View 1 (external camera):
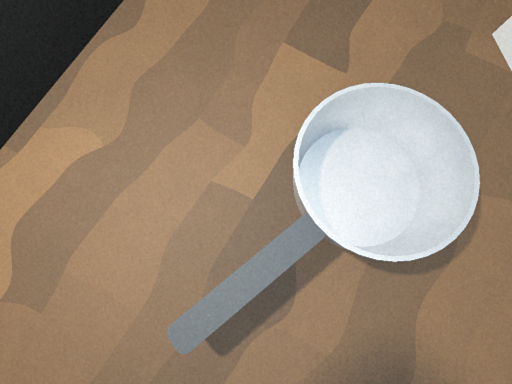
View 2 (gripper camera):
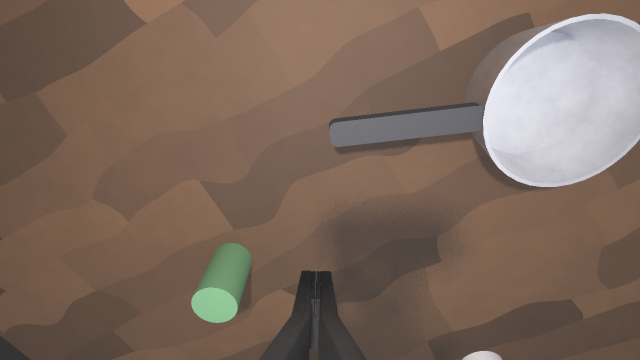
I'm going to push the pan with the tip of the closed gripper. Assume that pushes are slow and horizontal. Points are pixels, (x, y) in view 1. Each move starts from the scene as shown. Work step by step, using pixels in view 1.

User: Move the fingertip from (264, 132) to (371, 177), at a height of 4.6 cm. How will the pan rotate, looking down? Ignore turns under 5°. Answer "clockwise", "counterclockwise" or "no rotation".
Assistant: Center of mass: (359, 184)
Looking along the push, its line passes 0.1 cm left of the center of mass.
That leaves almost no lever to turn it.
Answer: no rotation

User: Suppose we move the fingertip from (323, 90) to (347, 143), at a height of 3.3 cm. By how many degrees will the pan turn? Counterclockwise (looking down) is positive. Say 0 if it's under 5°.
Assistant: Center of mass: (359, 184)
The line of the push goes through the center of mass.
That leaves almost no lever to turn it.
Answer: 0
